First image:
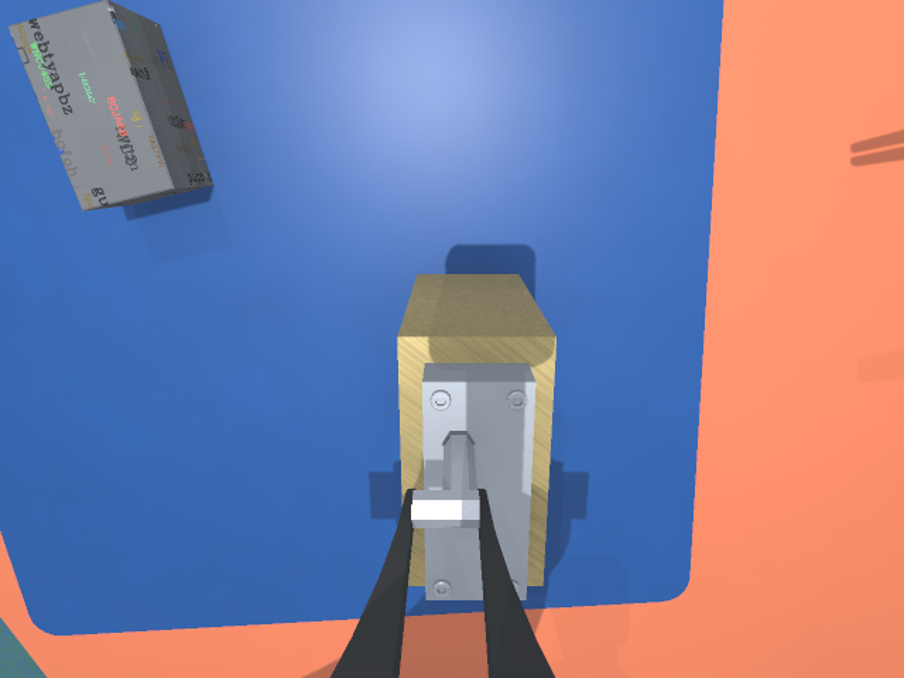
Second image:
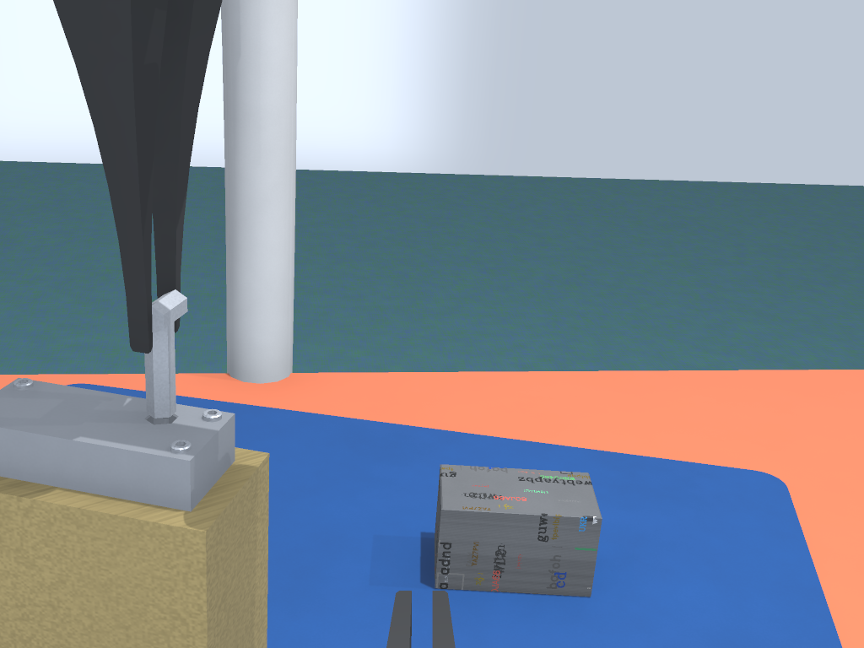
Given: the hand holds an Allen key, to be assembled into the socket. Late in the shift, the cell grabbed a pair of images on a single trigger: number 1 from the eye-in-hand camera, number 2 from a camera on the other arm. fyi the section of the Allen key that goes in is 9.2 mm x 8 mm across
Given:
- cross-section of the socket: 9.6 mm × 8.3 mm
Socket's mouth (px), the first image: (458, 444)
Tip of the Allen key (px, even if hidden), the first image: (458, 446)
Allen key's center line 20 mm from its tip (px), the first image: (459, 480)
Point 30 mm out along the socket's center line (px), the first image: (459, 497)
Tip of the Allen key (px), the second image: (161, 413)
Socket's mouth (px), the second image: (161, 417)
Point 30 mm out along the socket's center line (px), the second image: (159, 330)
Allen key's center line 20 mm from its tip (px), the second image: (159, 356)
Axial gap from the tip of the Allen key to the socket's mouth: 1.4 mm
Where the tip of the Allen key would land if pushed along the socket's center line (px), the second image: (161, 417)
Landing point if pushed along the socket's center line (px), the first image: (458, 444)
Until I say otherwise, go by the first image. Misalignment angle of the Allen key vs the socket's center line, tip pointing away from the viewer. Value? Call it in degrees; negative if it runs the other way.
0
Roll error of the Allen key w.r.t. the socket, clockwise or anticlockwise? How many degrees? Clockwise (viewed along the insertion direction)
0°
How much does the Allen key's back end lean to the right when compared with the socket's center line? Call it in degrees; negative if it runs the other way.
0
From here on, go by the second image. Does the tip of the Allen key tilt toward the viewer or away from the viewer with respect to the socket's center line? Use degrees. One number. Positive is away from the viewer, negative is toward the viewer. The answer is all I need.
0
